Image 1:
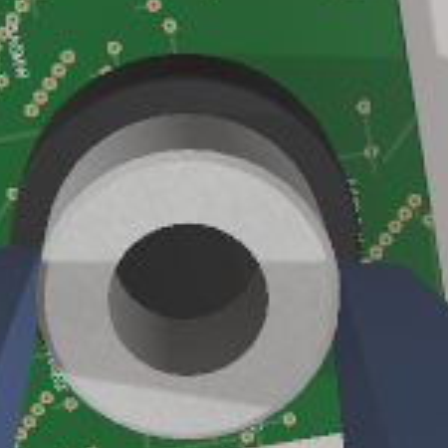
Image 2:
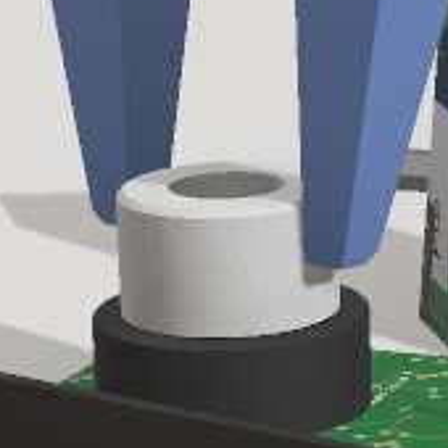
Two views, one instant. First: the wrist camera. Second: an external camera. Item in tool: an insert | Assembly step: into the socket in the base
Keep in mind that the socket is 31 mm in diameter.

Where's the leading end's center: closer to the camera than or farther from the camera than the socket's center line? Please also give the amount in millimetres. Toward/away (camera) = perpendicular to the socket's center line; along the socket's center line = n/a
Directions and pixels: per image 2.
0.0 mm
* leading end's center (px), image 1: (184, 249)
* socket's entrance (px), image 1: (184, 249)
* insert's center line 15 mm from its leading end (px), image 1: (187, 292)
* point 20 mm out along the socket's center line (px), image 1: (187, 307)
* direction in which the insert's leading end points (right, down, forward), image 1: [0.01, -0.25, 0.97]
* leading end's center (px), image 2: (231, 307)
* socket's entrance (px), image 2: (231, 308)
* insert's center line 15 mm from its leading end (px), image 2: (227, 203)
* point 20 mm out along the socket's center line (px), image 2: (226, 169)
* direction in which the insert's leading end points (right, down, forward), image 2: [0.02, 0.98, 0.21]
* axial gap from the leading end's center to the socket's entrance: 0.2 mm
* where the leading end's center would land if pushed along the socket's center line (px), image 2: (231, 308)
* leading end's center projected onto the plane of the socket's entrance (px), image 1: (184, 249)
